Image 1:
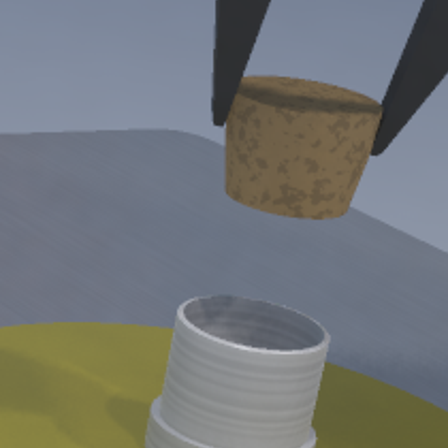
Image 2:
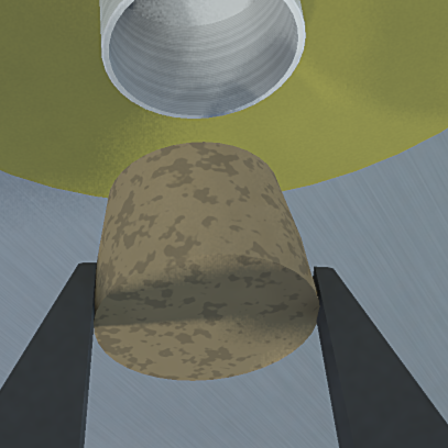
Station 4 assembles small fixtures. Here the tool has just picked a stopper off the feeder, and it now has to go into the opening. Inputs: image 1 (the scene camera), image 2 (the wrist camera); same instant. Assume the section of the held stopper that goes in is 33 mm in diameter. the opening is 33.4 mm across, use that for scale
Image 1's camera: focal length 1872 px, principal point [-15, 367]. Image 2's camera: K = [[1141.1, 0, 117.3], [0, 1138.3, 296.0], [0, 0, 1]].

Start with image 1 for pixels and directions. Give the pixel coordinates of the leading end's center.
[285, 199]

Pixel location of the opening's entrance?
[253, 322]

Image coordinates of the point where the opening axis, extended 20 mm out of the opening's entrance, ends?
[270, 242]

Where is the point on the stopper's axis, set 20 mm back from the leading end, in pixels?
[302, 115]

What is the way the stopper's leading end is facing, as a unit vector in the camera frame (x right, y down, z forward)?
[-0.13, 0.92, 0.38]

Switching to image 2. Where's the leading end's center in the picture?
[193, 200]

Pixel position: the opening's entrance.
[203, 48]

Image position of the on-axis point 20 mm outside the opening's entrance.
[212, 131]

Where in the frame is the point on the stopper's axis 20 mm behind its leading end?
[203, 298]

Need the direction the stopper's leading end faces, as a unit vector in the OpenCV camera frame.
[-0.05, -0.82, 0.58]

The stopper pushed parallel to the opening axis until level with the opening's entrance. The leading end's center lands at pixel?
[181, 80]

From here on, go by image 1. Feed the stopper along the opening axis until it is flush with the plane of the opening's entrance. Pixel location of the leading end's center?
[262, 313]

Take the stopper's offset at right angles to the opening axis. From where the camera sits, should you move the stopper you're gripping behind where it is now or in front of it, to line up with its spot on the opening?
In front

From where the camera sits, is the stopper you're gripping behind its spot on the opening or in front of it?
Behind

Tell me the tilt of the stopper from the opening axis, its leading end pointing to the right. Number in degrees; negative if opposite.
1

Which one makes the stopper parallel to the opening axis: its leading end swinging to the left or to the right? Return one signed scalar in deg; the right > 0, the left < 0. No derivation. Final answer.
-1

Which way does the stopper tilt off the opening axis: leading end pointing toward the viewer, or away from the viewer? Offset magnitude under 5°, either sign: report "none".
none

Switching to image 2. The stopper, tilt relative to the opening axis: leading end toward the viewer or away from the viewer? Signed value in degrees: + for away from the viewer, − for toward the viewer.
0
